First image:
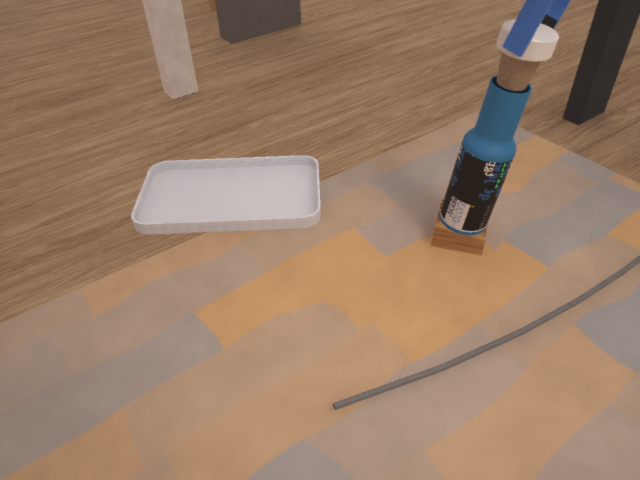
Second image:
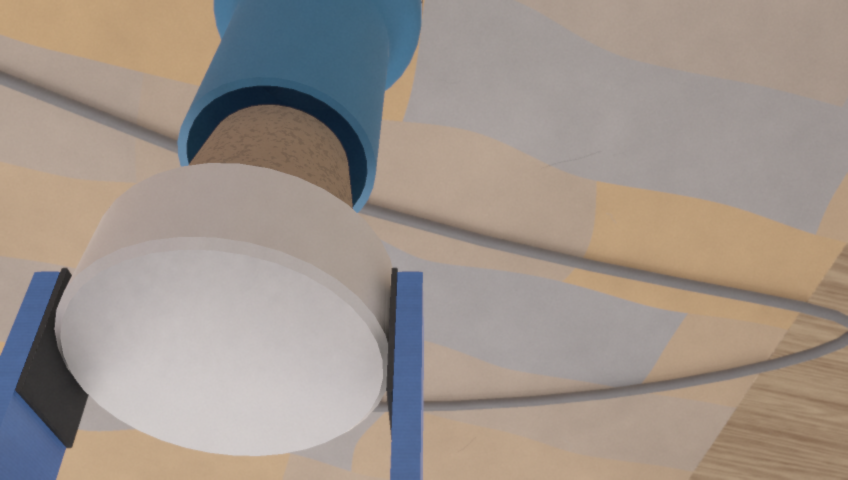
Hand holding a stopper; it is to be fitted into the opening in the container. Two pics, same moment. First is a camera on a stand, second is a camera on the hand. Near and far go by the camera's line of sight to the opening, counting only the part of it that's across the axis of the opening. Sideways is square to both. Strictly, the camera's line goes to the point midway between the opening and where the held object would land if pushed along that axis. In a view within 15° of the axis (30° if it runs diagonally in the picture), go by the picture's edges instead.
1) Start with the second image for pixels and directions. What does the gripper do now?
It's lined up and straight, so guide it straight in.
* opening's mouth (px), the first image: (511, 84)
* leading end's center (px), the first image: (511, 83)
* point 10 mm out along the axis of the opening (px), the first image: (515, 72)
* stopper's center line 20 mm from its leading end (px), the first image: (520, 59)
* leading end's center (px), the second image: (278, 165)
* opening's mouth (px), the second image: (277, 164)
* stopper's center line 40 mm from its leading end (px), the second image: (230, 347)
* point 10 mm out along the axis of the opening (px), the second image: (267, 201)
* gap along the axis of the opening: 0.2 mm
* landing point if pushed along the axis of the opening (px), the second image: (278, 164)
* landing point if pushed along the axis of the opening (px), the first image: (511, 84)
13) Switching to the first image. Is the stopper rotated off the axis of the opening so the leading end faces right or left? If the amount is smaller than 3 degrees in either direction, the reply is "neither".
neither
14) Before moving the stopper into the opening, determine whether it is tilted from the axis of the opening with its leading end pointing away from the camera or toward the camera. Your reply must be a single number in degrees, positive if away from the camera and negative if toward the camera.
0
